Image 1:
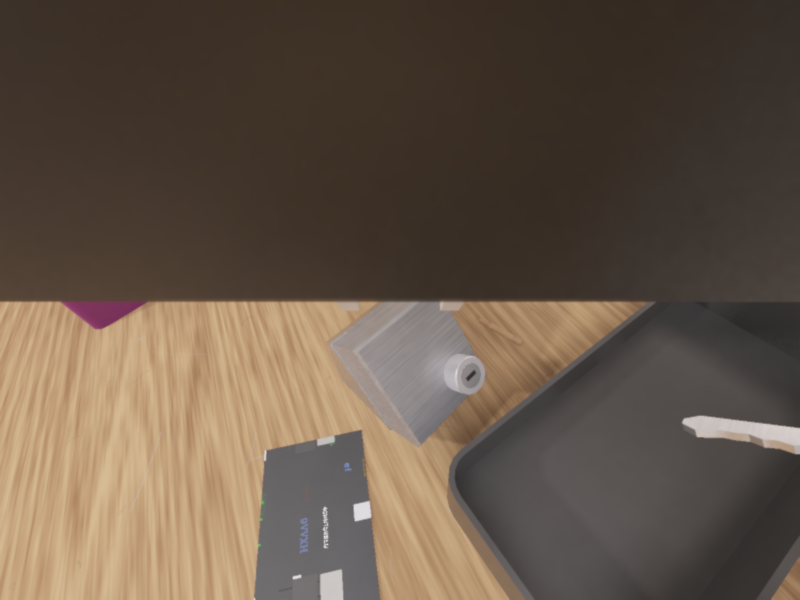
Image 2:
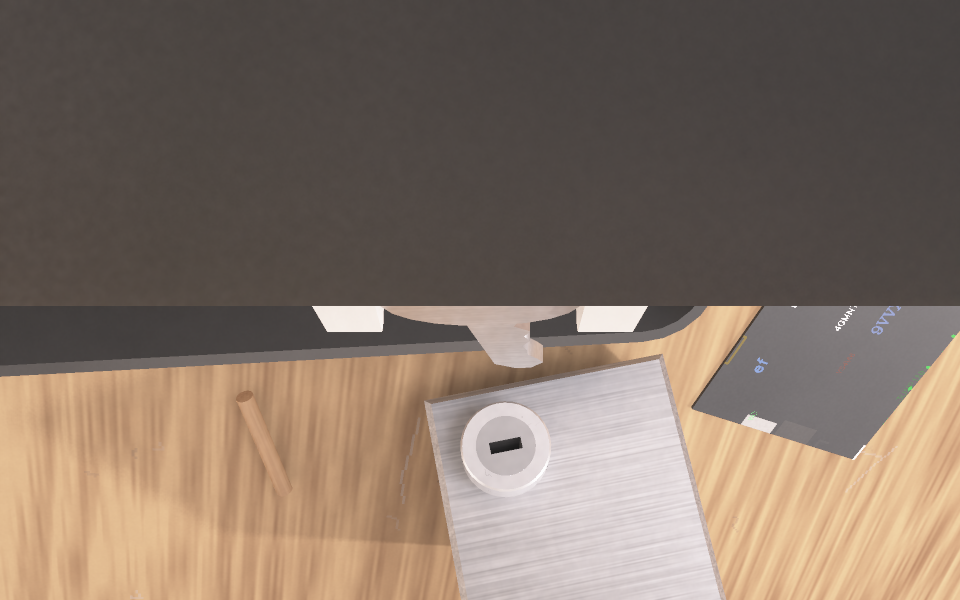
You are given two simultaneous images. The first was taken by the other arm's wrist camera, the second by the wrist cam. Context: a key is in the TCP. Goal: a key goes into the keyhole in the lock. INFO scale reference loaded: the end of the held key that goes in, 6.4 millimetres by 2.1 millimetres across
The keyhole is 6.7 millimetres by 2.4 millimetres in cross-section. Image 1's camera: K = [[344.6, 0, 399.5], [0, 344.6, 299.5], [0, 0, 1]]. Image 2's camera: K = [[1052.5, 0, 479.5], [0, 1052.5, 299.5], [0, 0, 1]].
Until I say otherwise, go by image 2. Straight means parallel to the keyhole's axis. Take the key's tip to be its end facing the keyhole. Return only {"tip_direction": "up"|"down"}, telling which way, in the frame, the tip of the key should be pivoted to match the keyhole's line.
{"tip_direction": "down"}
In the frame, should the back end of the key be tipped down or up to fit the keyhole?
up
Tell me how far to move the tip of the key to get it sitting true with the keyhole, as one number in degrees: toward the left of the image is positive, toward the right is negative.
8°
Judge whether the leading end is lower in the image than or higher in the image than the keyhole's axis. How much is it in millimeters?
3.7 mm lower
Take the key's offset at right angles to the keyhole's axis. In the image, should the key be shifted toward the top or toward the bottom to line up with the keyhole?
Toward the top
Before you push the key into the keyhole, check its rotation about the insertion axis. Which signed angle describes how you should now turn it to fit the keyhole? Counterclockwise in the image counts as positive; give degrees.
+11°
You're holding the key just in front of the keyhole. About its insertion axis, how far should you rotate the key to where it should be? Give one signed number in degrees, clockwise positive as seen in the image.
-11°
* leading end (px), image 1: (684, 424)
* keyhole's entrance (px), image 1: (471, 375)
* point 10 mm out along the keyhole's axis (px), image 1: (485, 379)
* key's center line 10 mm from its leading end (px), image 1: (735, 432)
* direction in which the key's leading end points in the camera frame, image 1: [-0.58, 0.11, 0.81]
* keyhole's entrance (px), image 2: (505, 445)
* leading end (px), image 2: (523, 359)
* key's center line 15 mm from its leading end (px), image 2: (507, 332)
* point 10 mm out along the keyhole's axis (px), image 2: (506, 437)
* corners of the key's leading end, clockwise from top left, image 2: (515, 351), (530, 350), (530, 367), (515, 368)
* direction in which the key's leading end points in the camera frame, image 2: [0.16, 0.26, 0.95]
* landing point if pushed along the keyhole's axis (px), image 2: (511, 463)
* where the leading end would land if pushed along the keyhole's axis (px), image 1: (467, 369)
